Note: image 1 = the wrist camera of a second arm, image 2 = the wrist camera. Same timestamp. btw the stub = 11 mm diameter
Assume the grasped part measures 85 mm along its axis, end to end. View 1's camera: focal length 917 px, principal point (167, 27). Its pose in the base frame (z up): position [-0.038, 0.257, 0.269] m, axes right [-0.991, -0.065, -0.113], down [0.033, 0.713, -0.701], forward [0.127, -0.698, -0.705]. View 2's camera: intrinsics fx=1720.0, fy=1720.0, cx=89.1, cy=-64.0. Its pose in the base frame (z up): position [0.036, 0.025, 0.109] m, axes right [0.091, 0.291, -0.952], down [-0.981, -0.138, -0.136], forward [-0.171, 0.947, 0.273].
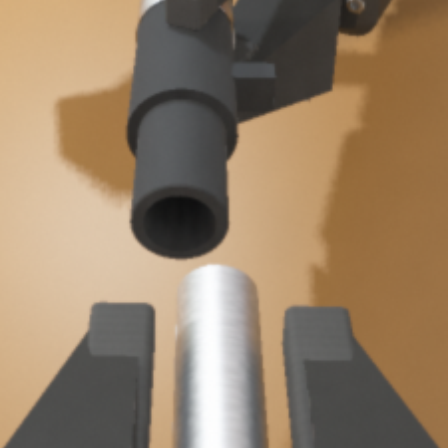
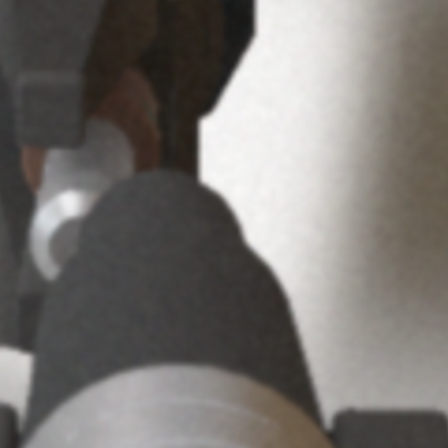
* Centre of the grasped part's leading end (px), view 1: (179, 224)
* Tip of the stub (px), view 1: (217, 284)
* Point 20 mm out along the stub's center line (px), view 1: (215, 189)
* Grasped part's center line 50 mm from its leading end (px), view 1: (184, 60)
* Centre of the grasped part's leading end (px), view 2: (162, 253)
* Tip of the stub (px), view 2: (81, 246)
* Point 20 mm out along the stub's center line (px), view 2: (75, 307)
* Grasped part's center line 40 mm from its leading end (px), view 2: (171, 419)
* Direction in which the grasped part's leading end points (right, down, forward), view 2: [0.02, -0.11, 0.99]
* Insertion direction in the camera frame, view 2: [0.02, -0.11, 0.99]
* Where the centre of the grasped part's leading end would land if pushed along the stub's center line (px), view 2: (158, 196)
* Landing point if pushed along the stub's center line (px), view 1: (176, 324)

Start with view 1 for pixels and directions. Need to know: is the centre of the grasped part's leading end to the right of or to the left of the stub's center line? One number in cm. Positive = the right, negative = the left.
-0.56

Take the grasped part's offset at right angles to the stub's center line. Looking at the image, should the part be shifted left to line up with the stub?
No

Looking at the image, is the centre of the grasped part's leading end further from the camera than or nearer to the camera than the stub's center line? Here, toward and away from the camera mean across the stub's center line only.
Further

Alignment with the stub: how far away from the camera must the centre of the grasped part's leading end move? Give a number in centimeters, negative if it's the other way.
-0.81

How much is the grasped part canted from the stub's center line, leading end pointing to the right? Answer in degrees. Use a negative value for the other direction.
0
